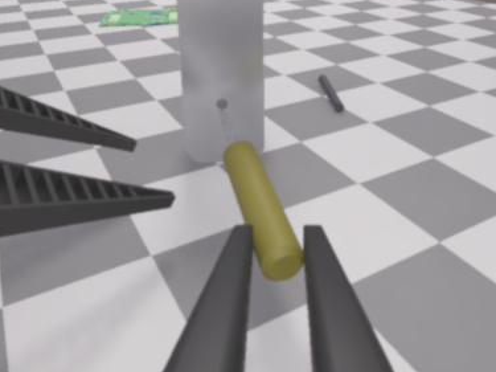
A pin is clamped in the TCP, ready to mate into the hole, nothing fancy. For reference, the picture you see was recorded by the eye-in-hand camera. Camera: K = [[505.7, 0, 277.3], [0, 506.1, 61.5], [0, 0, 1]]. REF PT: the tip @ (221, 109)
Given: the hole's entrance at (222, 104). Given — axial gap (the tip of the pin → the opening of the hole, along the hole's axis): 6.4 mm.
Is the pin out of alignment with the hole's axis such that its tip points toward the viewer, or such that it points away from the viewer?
Toward
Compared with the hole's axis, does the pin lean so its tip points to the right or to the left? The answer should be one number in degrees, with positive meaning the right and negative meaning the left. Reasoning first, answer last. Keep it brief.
Tip at (221, 109)
50 mm back along its center line: (248, 176)
If it were straight, that would be at (214, 166)
The difference has a component of 34.6 px to the right
At about 2.82 px/mm, that's 34.6 / 2.82 = 12.3 mm
Its back end leans asin(12.3 / 50) = 14° that way, so its tip points to the left
Final answer: -14
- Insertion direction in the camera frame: [-0.06, -0.31, 0.95]
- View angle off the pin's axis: 31°
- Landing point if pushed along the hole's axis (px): (221, 104)
